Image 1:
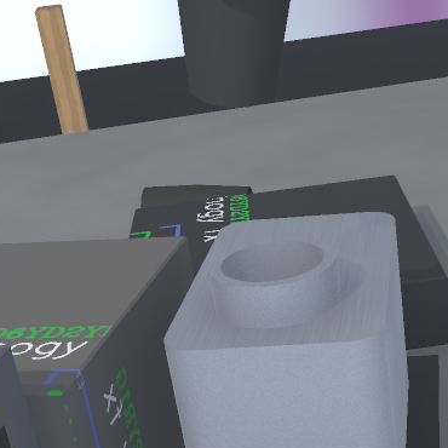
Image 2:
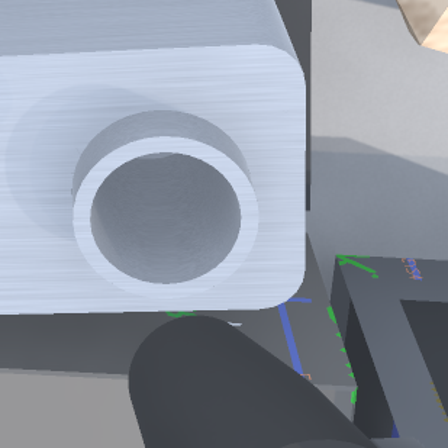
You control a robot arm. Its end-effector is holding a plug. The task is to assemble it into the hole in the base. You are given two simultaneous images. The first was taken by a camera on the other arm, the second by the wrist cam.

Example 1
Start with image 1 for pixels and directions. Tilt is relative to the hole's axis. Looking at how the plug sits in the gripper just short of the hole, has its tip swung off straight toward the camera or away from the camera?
Its tip has swung 13.5° away from the camera.
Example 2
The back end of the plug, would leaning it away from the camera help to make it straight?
Yes
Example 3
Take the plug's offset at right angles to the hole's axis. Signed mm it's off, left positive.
3.1 mm
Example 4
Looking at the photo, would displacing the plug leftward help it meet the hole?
No
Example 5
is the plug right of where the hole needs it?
no
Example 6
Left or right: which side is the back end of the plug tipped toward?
Right
